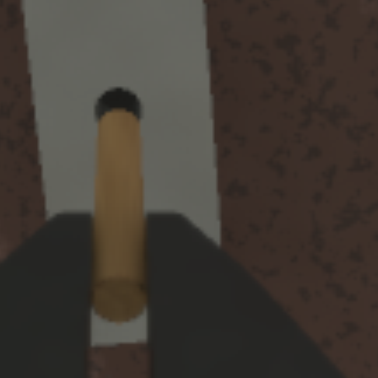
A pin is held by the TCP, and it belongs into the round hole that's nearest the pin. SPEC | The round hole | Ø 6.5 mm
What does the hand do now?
Swing the pin's rear end 12° toward the top of the picture, pivoting on its tip. Move the pin 1 mm toward the top of the picture. Then guide it straight in.
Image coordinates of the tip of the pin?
(119, 128)
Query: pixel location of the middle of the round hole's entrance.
(118, 111)
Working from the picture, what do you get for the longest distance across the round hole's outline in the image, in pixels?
48 px
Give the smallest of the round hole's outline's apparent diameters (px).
46 px
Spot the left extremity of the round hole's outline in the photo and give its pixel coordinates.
(94, 111)
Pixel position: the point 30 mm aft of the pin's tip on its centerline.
(119, 248)
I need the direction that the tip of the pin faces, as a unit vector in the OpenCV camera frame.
[0.00, -0.53, 0.85]
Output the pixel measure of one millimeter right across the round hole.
7.4
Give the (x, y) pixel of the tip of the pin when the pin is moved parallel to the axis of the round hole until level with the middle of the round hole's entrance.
(119, 118)
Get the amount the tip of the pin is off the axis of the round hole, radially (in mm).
1 mm
